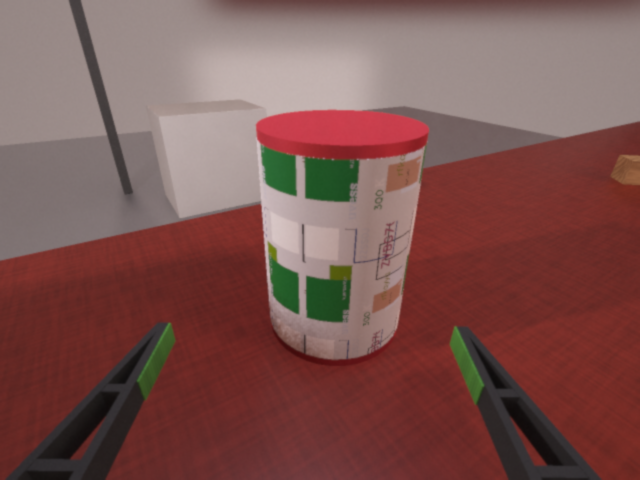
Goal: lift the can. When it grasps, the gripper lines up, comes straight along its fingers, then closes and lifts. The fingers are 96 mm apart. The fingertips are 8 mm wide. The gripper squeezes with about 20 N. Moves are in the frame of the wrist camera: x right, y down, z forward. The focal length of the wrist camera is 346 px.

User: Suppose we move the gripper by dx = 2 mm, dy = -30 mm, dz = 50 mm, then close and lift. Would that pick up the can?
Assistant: Yes
